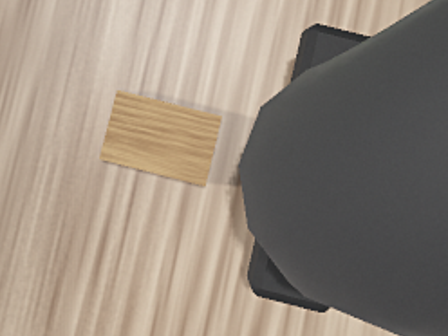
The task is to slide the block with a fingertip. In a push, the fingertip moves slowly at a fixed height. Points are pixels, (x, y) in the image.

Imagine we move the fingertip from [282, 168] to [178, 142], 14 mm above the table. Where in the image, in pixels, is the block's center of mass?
[161, 136]

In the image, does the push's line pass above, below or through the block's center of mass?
Through it

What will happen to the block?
It slides along with almost no turn.
